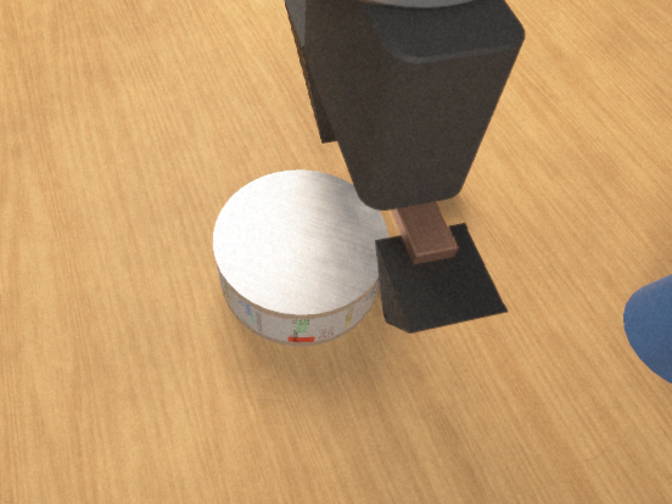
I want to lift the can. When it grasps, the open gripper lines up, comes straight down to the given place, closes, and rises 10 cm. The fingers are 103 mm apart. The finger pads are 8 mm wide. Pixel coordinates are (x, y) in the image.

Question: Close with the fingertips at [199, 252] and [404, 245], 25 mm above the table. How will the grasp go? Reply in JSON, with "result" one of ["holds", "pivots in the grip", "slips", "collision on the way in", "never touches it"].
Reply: {"result": "holds"}
